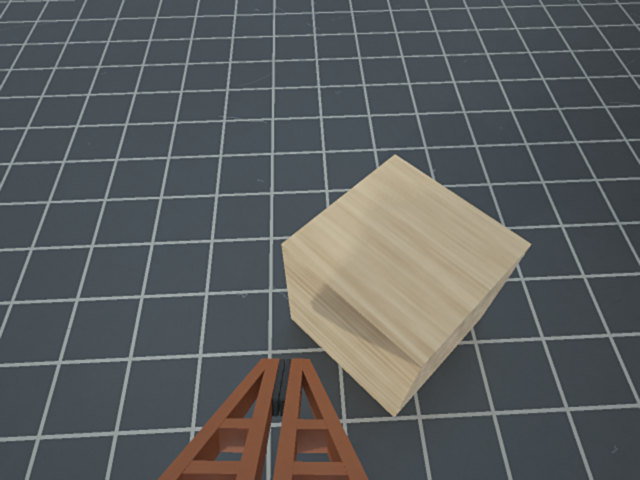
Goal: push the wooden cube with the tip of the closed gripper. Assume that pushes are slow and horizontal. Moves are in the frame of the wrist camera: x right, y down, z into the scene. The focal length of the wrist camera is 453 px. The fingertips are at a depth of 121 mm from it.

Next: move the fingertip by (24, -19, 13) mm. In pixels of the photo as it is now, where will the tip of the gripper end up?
(368, 288)

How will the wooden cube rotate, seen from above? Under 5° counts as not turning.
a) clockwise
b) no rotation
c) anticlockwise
b

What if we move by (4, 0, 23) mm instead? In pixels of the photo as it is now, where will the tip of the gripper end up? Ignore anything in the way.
(305, 345)

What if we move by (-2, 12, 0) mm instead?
(279, 410)
